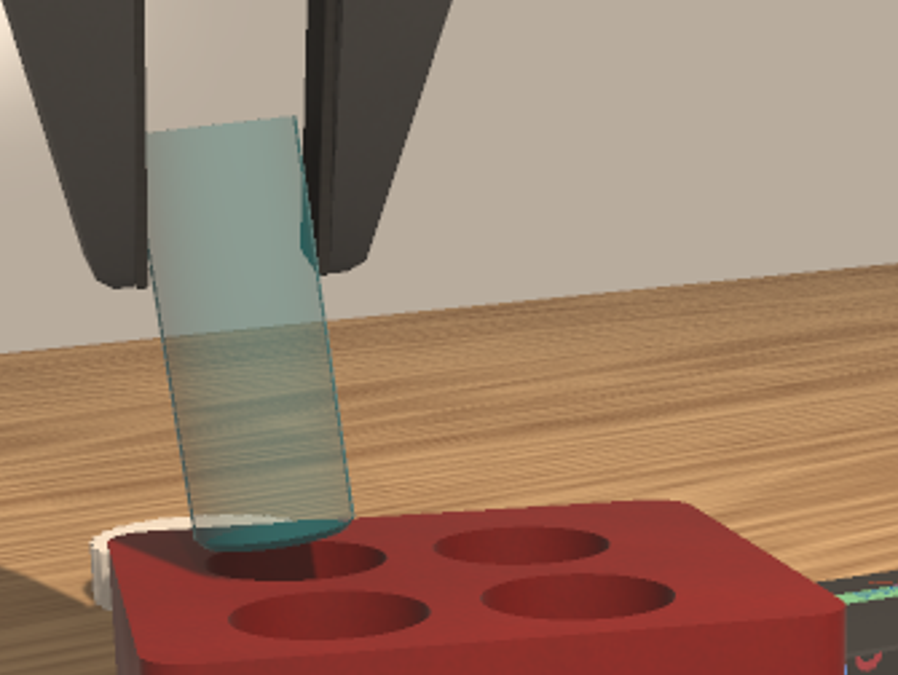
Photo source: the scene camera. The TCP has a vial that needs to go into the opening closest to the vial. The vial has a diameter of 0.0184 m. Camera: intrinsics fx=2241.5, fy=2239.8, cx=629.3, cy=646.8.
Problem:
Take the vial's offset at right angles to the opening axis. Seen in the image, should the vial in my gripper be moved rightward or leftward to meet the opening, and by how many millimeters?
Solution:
Rightward, 2.1 mm

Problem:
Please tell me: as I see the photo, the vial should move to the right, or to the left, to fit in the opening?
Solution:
To the right

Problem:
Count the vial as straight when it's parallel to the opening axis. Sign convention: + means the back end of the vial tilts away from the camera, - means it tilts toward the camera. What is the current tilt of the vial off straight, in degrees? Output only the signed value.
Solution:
+2

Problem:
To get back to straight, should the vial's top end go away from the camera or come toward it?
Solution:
Toward

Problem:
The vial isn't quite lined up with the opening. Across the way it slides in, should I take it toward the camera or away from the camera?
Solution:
away

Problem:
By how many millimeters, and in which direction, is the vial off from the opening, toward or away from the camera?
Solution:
3.2 mm toward the camera

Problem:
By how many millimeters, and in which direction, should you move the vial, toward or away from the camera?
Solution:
3.2 mm away from the camera

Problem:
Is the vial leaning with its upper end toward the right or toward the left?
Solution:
Its upper end is leaning toward the left.
